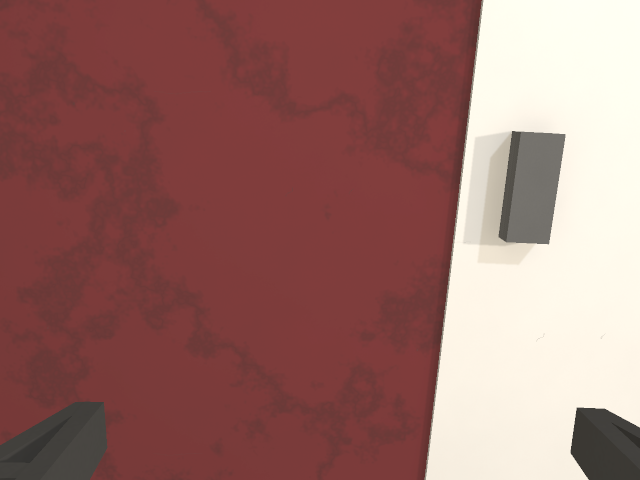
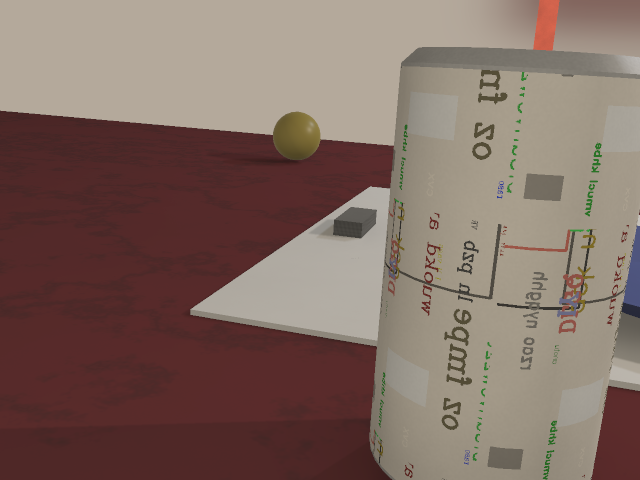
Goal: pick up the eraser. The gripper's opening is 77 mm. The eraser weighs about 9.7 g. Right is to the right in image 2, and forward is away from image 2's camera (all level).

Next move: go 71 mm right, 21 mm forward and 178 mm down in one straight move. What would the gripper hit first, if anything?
The eraser
